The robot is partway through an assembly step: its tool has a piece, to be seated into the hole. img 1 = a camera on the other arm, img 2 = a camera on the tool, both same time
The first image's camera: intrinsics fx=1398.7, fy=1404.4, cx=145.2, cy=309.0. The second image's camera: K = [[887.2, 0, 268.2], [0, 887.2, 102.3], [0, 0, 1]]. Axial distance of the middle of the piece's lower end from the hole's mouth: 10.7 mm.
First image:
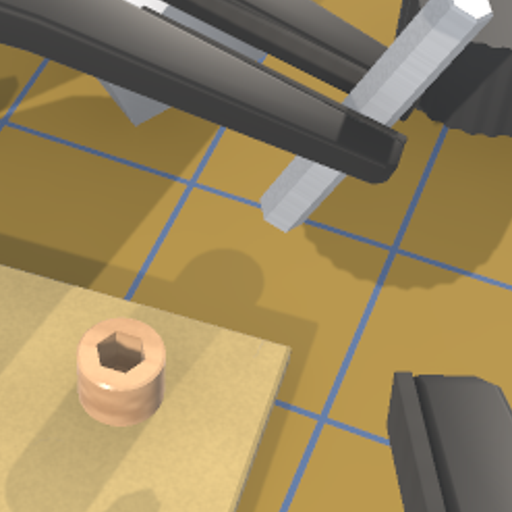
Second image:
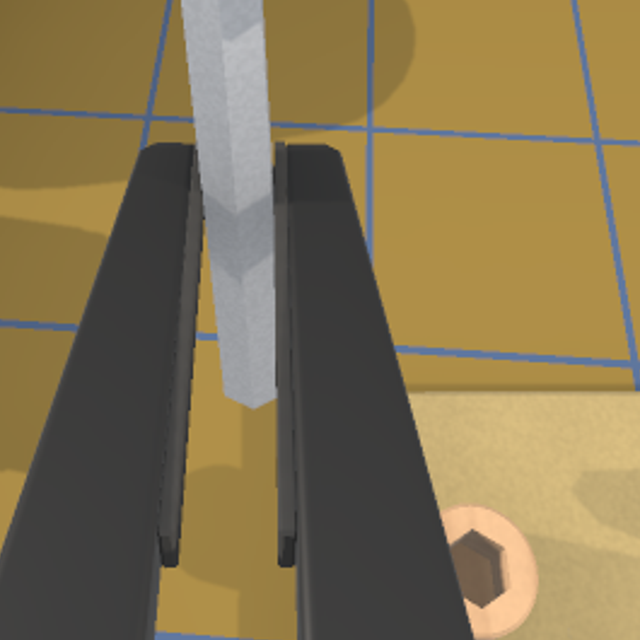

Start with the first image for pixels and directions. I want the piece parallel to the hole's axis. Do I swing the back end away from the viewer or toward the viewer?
away

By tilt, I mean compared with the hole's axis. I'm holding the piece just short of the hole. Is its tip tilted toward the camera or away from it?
Away from the camera.

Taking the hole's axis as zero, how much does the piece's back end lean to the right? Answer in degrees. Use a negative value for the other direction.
+23.3

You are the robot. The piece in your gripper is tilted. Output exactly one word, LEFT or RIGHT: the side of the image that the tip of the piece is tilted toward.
LEFT

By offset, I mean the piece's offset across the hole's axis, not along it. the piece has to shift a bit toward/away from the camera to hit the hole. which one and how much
toward, 18 mm

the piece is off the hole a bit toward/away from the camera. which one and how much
away, 18 mm

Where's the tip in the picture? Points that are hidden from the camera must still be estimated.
(279, 212)

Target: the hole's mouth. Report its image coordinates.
(120, 351)

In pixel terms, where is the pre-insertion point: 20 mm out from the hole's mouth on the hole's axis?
(120, 259)

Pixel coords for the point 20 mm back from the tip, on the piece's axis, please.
(353, 129)

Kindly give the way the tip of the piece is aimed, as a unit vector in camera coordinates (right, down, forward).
[-0.40, 0.48, 0.78]

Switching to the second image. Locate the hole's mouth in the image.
(477, 567)

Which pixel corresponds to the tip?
(254, 384)

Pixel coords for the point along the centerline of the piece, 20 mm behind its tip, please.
(242, 231)

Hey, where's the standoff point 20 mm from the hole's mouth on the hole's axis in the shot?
(520, 531)

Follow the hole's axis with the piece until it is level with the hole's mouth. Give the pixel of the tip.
(257, 414)

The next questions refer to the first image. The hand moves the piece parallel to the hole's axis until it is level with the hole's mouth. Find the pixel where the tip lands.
(273, 261)
